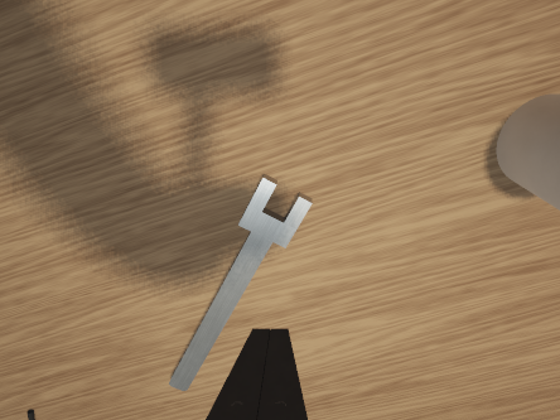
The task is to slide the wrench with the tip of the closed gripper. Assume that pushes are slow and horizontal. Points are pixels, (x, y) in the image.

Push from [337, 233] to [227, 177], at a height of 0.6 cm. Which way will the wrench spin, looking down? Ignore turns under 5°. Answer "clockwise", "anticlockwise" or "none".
anticlockwise

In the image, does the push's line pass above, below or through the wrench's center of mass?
Above it

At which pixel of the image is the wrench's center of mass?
[231, 289]

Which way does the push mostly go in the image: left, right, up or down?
left
